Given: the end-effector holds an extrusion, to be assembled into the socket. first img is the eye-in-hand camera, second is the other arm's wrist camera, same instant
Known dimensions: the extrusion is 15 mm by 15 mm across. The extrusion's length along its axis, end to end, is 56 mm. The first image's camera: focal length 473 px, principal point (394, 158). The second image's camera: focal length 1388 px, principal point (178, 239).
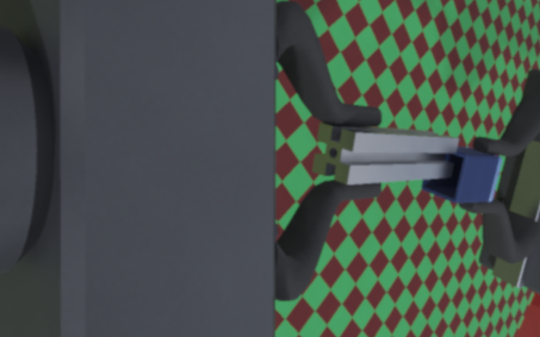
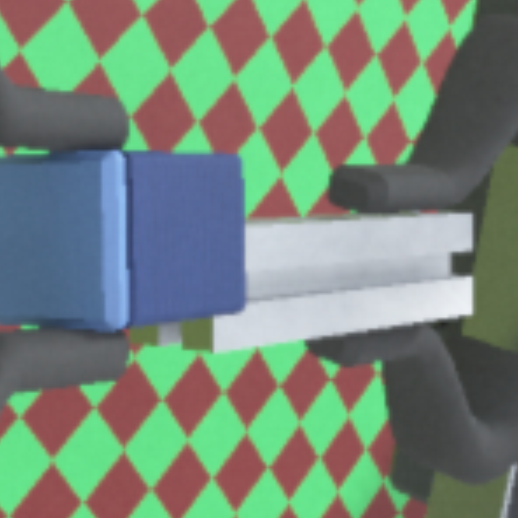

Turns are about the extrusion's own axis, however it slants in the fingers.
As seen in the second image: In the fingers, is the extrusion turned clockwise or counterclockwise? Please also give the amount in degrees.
Counterclockwise, 12.6 degrees
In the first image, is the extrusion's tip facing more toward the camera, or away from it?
Away
